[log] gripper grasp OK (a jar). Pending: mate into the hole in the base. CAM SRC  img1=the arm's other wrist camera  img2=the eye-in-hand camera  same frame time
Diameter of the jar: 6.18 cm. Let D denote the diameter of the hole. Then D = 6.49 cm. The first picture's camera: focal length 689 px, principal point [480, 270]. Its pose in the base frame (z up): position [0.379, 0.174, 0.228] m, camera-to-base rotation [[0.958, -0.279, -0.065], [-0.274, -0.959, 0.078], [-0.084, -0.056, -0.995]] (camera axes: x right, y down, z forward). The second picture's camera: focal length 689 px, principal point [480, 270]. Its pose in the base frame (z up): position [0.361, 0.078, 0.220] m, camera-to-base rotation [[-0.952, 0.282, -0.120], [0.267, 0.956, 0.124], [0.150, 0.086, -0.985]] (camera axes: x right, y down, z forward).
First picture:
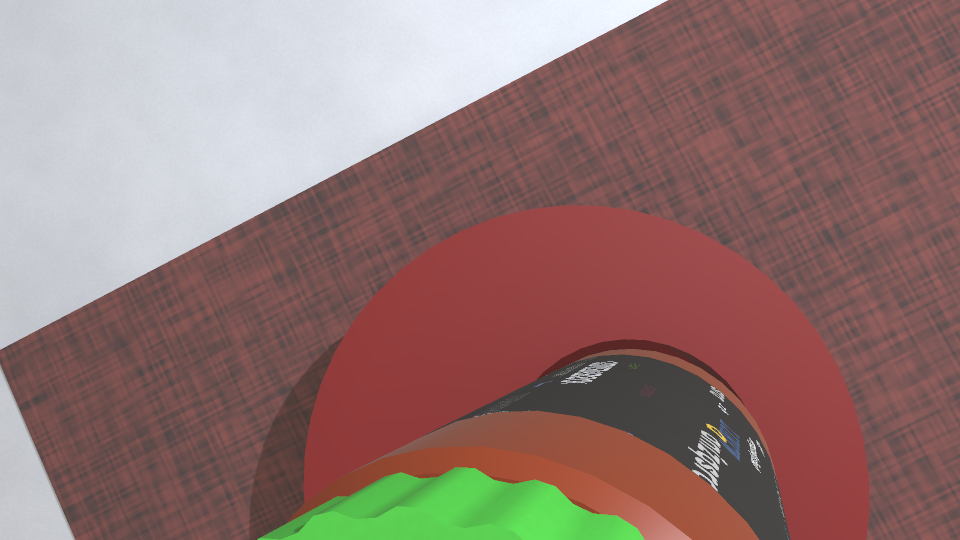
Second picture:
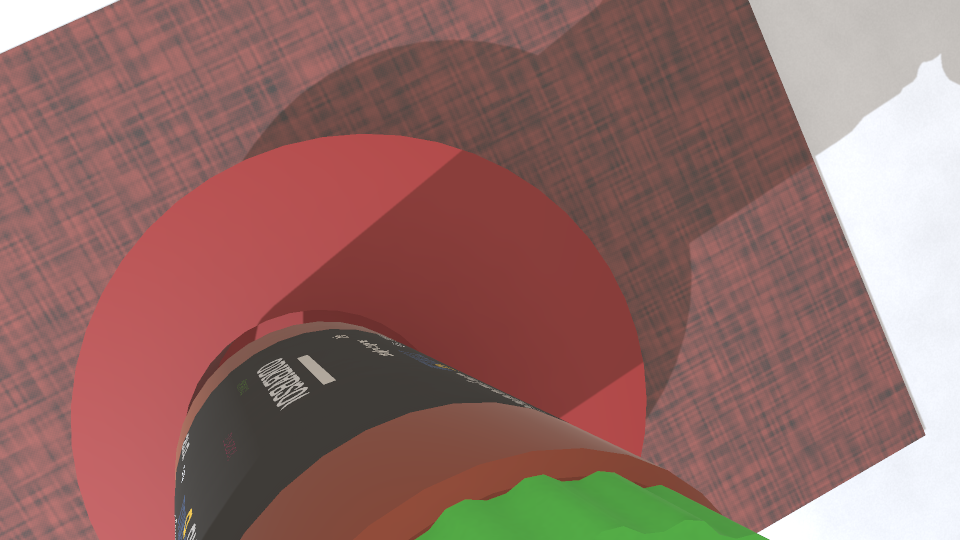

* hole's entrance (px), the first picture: [631, 468]
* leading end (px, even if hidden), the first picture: [635, 477]
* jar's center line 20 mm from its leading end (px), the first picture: [623, 503]
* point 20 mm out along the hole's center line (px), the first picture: [643, 489]
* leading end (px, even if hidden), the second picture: [318, 451]
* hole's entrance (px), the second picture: [321, 439]
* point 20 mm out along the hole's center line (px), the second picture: [314, 469]
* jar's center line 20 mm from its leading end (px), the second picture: [337, 479]
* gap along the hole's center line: 9 mm
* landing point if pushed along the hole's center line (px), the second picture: [321, 438]
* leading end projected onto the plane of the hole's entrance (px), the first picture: [630, 469]
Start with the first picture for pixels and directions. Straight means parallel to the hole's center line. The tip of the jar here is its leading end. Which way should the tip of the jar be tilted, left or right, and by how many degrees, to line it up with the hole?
Left, 15 degrees
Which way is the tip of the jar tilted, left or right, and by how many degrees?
Right, 15 degrees
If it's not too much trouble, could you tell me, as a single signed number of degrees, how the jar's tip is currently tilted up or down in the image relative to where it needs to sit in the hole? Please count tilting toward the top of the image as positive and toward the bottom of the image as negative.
+2°
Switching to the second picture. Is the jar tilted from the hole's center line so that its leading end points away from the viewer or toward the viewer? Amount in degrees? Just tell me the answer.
6° away
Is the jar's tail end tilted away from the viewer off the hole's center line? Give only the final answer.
no
